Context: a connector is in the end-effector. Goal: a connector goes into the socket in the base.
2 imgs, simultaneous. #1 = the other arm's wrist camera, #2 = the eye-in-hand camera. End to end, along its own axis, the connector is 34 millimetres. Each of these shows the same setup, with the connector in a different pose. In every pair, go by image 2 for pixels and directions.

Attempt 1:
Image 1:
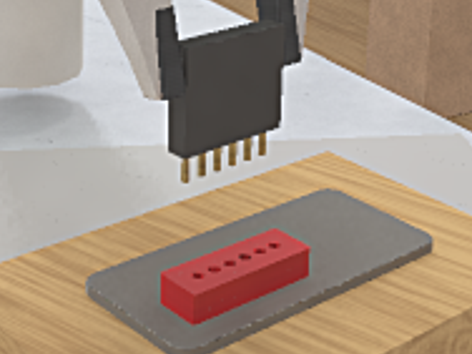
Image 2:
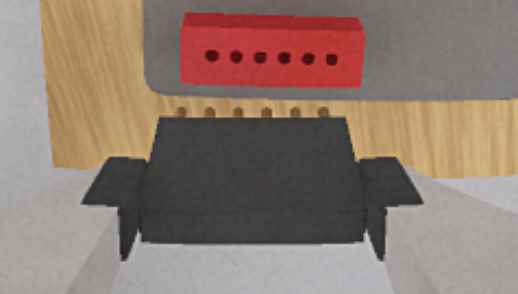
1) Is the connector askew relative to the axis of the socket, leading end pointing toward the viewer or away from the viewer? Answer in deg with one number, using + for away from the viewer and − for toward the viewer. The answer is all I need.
0.0

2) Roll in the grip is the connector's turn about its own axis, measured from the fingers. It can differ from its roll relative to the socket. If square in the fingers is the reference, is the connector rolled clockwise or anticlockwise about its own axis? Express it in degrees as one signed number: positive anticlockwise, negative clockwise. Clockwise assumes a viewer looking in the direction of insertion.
0.0

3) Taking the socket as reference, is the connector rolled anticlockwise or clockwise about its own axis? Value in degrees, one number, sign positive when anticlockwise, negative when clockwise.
+2.0
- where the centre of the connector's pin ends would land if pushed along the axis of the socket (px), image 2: [252, 52]
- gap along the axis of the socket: 26 mm

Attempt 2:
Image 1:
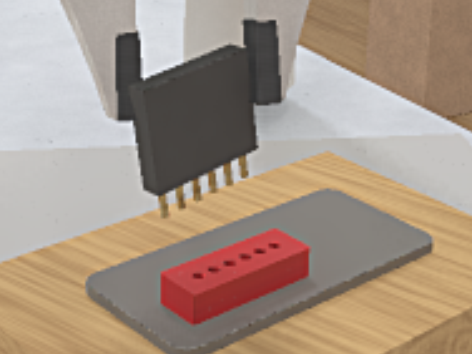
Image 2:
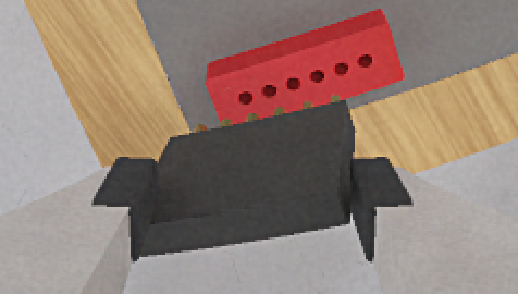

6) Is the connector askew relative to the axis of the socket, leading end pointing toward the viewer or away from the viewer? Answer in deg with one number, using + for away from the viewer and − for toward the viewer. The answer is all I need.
+2.0

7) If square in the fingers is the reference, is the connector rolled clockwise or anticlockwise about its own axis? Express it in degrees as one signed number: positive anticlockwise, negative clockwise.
+18.1

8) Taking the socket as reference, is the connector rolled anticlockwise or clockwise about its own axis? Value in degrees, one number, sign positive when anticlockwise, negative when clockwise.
-0.6
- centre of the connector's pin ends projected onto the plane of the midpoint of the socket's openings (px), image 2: [265, 71]
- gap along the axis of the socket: 18 mm

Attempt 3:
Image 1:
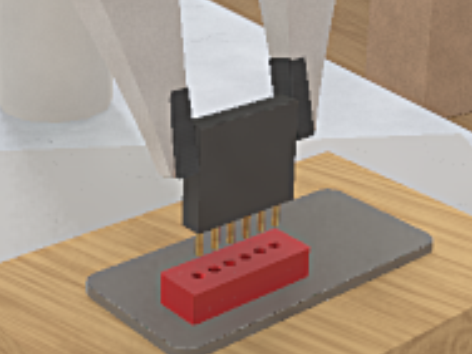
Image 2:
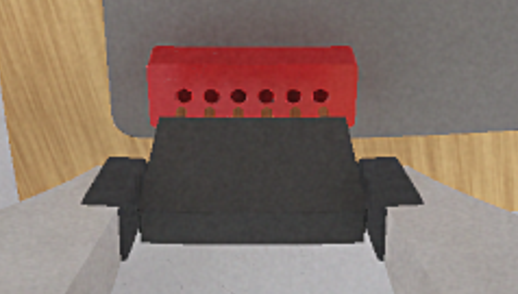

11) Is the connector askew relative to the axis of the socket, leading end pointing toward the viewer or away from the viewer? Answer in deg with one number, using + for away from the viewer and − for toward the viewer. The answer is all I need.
0.0

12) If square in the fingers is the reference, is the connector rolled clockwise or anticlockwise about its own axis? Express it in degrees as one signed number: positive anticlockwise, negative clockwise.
0.0

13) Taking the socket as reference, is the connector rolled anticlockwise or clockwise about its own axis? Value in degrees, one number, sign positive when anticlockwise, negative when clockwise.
0.0
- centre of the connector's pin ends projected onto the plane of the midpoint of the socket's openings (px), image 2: [252, 97]
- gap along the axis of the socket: 6 mm

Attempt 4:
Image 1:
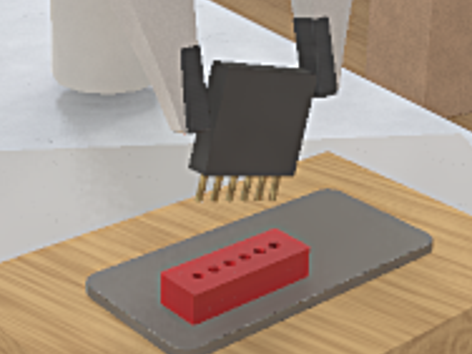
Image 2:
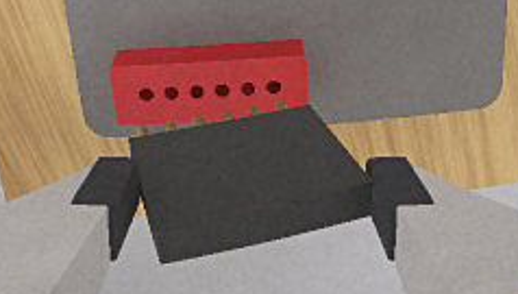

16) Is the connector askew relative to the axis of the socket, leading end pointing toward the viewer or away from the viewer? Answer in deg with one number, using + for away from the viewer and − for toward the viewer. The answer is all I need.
+3.0

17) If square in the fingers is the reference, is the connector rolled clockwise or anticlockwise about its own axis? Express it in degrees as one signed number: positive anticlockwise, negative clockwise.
+3.9

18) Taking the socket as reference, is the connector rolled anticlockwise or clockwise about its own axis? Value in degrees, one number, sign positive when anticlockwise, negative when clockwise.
-0.1
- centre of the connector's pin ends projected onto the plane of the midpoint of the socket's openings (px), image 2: [214, 80]
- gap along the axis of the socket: 15 mm
